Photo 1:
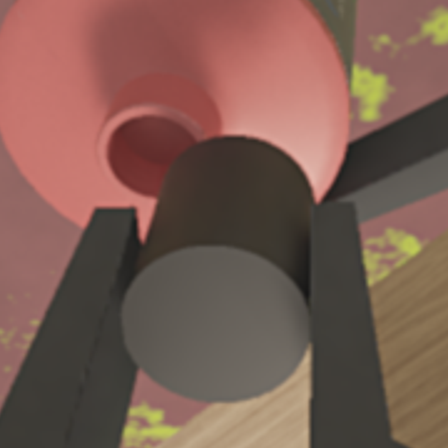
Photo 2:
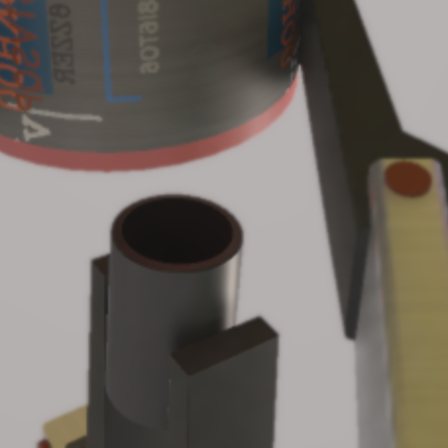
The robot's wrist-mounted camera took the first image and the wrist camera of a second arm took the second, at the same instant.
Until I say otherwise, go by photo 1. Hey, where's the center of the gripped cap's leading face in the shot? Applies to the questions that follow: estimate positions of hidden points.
[238, 205]
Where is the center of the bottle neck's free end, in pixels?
[154, 157]
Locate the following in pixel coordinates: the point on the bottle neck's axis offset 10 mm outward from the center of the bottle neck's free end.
[141, 197]
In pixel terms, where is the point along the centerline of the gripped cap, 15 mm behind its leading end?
[227, 263]
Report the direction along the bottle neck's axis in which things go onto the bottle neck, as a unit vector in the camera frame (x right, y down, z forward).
[0.05, -0.58, 0.81]
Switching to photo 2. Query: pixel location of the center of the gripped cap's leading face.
[177, 229]
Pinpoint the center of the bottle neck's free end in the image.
[128, 140]
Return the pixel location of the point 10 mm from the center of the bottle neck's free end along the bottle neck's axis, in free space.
[130, 191]
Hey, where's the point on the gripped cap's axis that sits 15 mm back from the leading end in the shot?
[172, 309]
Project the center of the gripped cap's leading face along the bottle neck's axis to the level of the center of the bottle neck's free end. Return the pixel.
[176, 177]
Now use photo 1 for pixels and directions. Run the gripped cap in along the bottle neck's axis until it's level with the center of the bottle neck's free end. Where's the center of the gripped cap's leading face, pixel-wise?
[246, 166]
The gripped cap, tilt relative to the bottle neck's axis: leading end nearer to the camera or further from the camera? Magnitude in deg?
6° further
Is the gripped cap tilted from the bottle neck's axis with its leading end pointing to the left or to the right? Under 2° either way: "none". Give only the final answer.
none
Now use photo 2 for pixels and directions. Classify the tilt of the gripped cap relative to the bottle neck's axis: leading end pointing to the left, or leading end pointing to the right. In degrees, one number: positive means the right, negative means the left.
4
